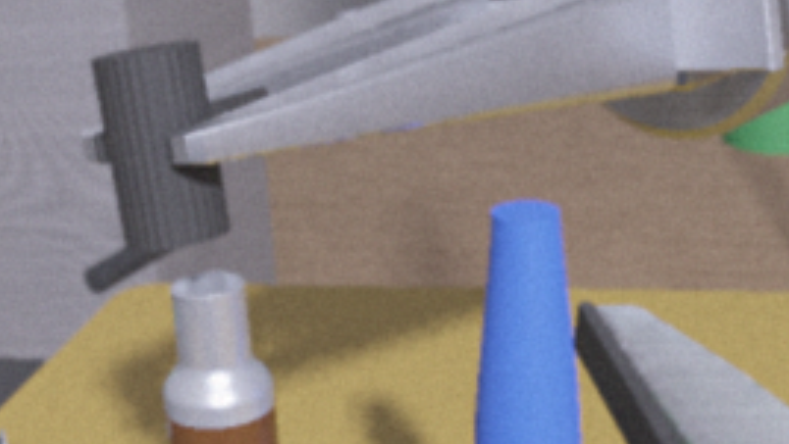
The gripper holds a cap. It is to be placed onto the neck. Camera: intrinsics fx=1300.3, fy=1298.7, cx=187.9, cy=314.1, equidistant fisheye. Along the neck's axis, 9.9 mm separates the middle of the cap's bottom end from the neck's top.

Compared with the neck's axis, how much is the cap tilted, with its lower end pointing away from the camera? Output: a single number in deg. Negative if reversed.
-5

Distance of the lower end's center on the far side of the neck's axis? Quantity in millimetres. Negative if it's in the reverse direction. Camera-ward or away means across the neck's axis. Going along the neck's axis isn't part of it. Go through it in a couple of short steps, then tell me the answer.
Lower end at (178, 236), neck at (207, 284)
Gap along the axis ≈ 9.9 mm
Pushed straight on, it lands at (184, 293)
Its miss has a component of 7.1 px towards the camera
Scale that way ≈ 2.05 px/mm
Offset = 7.1 / 2.05 = 3.5 mm
Answer: -3.5

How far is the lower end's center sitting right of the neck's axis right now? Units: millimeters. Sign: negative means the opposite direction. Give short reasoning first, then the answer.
Lower end at (178, 236), neck at (207, 284)
Gap along the axis ≈ 9.9 mm
Pushed straight on, it lands at (184, 293)
Its miss has a component of 23.5 px left
Scale that way ≈ 6.06 px/mm
Offset = 23.5 / 6.06 = 3.9 mm
Answer: -3.9

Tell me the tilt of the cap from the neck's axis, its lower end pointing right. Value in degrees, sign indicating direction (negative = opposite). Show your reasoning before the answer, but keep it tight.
Lower end at (178, 236)
30 mm back along its center line: (145, 53)
If it were straight, that would be at (157, 53)
The difference has a component of 12.3 px left
At about 6.41 px/mm, that's 12.3 / 6.41 = 1.9 mm
Its back end leans asin(1.9 / 30) = 4° that way, so its lower end points right
Answer: +4

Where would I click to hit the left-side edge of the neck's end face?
(170, 288)

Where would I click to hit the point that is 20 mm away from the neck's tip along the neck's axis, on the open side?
(194, 168)

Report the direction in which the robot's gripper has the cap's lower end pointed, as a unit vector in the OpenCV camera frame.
[0.17, 0.95, 0.27]

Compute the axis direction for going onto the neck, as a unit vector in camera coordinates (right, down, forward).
[0.11, 0.93, 0.36]

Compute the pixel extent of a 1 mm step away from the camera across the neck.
2.0
